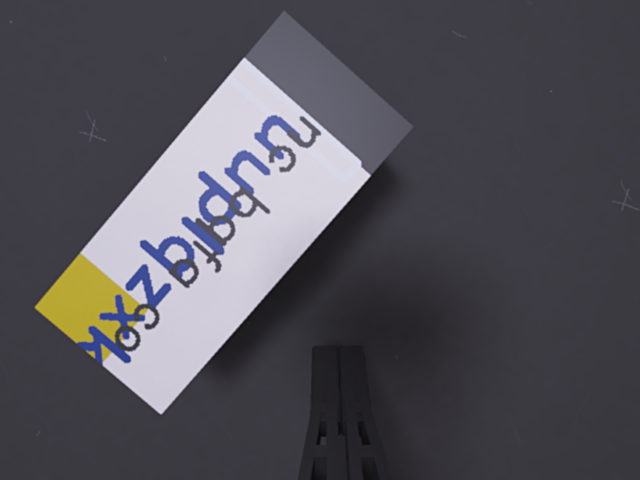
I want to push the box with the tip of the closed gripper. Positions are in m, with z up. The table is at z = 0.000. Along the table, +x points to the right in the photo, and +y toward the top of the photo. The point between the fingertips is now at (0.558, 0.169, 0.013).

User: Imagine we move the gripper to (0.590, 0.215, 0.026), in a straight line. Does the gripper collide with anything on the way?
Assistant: No
